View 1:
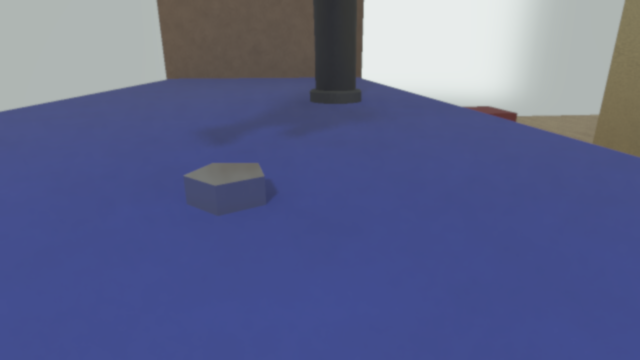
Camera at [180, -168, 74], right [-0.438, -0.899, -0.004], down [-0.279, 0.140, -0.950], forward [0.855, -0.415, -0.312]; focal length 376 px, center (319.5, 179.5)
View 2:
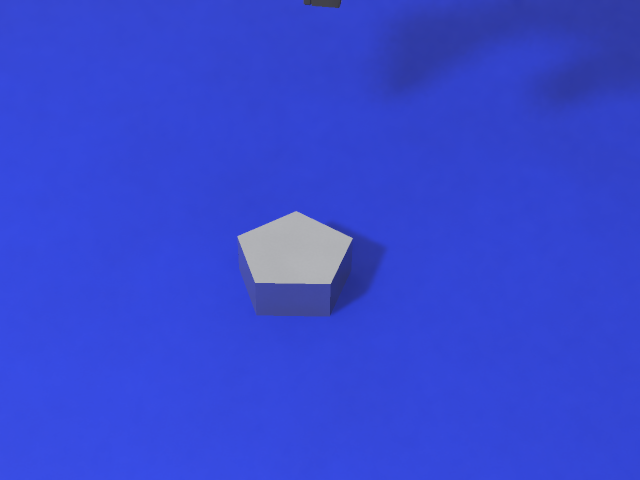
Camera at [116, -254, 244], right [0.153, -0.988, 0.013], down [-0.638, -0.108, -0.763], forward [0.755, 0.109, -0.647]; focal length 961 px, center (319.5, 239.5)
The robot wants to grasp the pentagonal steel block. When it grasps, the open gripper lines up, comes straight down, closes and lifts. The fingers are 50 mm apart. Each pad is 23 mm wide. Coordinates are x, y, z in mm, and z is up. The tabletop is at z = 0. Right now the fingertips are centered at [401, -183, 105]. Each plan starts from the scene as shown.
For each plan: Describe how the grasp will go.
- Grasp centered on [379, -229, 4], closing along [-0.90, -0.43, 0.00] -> It slips out as the fingers close.
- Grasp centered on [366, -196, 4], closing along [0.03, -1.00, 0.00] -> A finger hits the pentagonal steel block on the way in.
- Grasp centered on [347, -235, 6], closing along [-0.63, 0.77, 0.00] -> The fingers miss it, and close on air.
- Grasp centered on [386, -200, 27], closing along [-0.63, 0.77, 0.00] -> The fingers miss it, and close on air.
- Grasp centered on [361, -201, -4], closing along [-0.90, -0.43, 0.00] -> A finger hits the pentagonal steel block on the way in.
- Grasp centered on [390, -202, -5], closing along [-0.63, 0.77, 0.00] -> A finger hits the table on the way in.
